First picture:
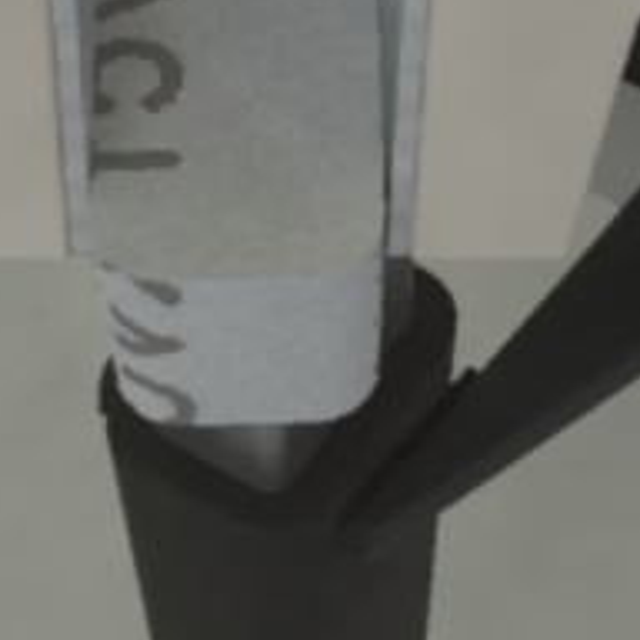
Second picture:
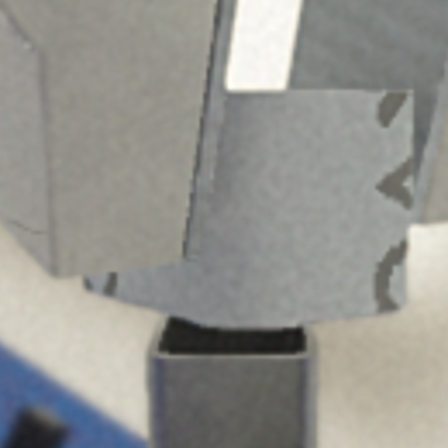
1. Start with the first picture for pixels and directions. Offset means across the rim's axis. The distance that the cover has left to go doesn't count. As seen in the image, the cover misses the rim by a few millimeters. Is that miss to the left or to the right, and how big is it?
To the left, 2.0 mm
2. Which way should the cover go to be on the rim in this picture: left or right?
right
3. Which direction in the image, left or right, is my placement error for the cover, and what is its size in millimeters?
Left, 2.0 mm
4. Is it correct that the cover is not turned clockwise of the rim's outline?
Yes
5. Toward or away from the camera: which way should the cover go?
Away from the camera
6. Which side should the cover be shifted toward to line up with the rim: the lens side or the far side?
the far side
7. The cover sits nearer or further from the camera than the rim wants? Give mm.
Nearer, 2.2 mm.
